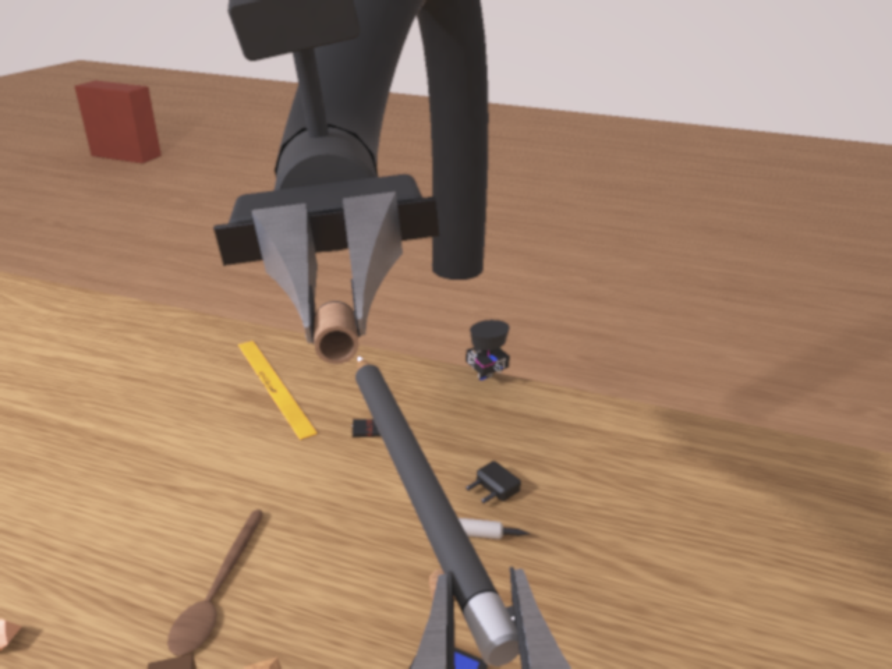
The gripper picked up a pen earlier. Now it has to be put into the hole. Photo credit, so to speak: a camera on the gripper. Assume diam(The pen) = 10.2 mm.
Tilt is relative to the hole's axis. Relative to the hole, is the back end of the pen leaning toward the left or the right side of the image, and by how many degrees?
Toward the right side, 10 degrees

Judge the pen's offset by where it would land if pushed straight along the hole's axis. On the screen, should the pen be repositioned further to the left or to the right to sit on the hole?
It should be repositioned further to the left.
